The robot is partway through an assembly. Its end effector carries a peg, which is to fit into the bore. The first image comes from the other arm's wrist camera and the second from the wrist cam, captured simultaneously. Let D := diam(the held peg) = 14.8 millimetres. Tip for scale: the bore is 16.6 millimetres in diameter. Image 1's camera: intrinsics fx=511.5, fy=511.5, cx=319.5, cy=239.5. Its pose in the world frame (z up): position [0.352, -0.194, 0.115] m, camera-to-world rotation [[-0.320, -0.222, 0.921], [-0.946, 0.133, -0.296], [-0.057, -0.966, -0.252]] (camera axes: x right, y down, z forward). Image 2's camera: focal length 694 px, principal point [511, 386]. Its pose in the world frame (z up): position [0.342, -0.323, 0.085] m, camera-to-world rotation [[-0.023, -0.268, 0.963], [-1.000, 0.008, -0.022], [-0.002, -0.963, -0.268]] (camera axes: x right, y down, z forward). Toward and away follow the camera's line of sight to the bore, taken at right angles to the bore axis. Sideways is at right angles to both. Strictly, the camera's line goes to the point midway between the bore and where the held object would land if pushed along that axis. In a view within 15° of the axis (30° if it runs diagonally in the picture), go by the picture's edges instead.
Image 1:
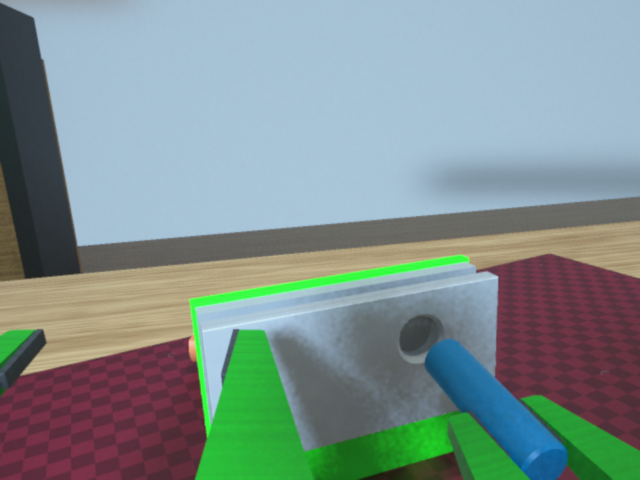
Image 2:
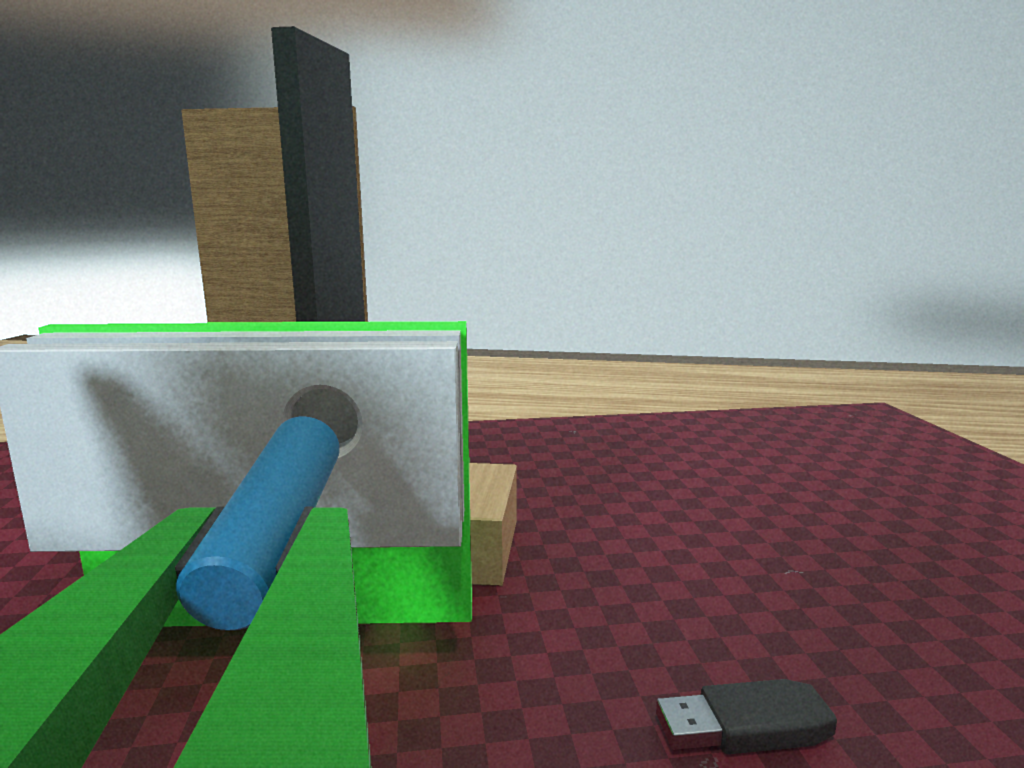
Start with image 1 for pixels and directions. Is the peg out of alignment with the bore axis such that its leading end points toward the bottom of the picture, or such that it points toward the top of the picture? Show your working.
Leading end at [442, 356]
50 mm back along its center line: [543, 466]
If it were straight, that would be at [549, 442]
The difference has a component of 23.3 px toward the bottom of the picture
At about 3.95 px/mm, that's 23.3 / 3.95 = 5.9 mm
Its rear end leans asin(5.9 / 50) = 7° that way, so its leading end points toward the top of the picture
So: Up
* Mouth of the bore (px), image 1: [421, 339]
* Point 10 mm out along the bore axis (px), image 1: [435, 350]
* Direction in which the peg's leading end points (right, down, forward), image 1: [-0.30, -0.36, 0.88]
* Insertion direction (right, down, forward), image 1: [-0.32, -0.22, 0.92]
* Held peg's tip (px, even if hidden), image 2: [307, 444]
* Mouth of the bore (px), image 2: [322, 423]
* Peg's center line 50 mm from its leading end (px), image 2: [223, 594]
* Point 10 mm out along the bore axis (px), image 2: [312, 436]
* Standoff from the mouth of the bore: 14.4 mm
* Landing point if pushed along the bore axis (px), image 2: [322, 423]
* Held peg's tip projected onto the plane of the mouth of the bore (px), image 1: [421, 339]
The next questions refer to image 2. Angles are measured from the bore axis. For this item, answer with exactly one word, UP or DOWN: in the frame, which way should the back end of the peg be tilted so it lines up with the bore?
UP
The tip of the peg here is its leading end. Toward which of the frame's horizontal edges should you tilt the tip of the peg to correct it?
Toward the bottom edge
